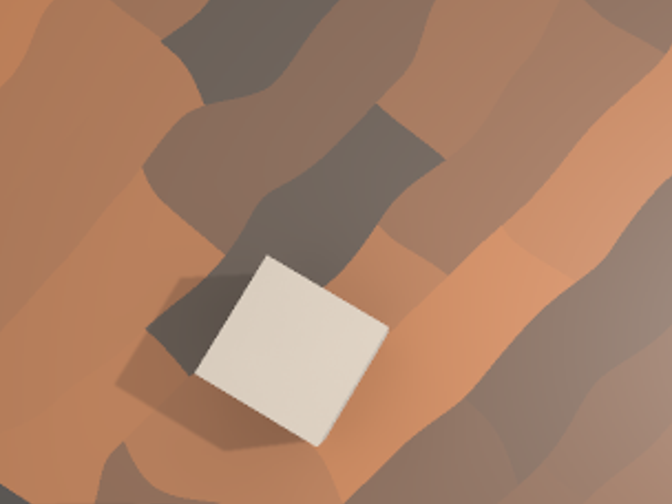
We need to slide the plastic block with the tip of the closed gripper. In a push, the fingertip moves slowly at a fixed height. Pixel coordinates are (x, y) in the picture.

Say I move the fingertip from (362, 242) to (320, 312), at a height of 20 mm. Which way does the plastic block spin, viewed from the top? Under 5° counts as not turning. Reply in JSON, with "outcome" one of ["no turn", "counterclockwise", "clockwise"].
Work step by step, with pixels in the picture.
In the picture, it goes mostly down.
The center of mass is at (297, 352).
The push's line passes through the center of mass.
Pushing down, through the center of mass, slides it with almost no turn.
Answer: {"outcome": "no turn"}
